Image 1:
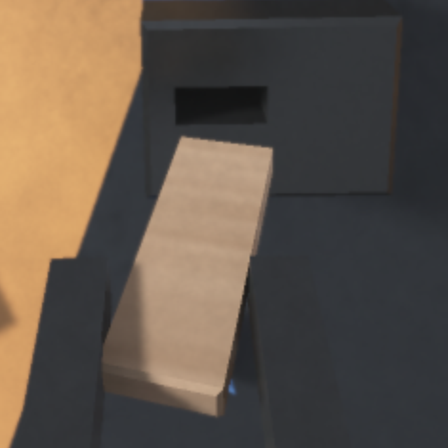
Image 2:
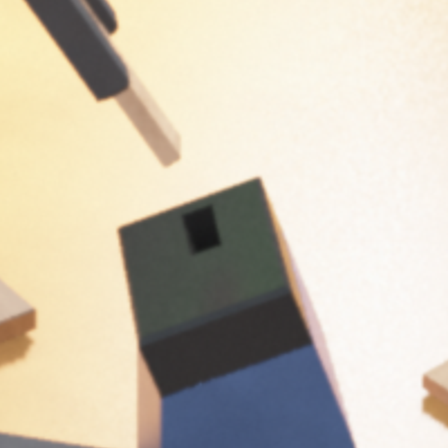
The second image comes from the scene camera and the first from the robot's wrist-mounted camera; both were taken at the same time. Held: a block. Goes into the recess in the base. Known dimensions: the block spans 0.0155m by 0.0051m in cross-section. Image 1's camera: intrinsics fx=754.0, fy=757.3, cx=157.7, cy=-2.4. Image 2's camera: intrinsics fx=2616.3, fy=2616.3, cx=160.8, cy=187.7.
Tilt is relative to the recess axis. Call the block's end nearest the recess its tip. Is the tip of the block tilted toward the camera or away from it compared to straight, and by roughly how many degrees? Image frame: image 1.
Toward the camera, 12°
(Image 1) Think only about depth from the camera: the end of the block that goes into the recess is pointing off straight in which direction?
Toward the camera
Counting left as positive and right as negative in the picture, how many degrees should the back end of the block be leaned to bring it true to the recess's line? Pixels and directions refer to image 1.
-16°
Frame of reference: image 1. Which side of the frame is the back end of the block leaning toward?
Left
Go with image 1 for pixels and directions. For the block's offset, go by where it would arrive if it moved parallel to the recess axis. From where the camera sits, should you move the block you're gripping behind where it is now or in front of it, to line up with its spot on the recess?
Behind
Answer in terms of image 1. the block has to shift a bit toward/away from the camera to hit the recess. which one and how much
away, 1.0 mm
